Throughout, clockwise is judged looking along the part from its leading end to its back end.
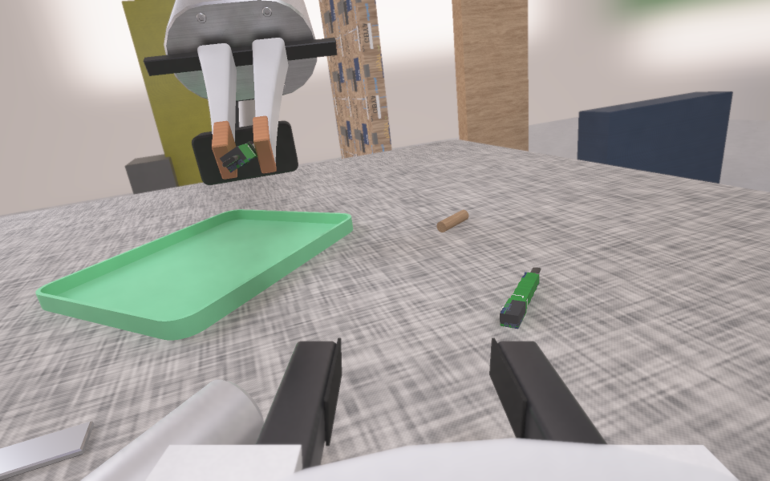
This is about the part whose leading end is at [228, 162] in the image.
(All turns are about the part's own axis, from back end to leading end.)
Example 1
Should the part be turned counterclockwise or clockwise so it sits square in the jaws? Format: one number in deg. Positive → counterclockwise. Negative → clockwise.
-26
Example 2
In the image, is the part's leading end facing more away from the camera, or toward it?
toward
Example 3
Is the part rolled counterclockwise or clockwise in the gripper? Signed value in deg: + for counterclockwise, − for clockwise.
+26
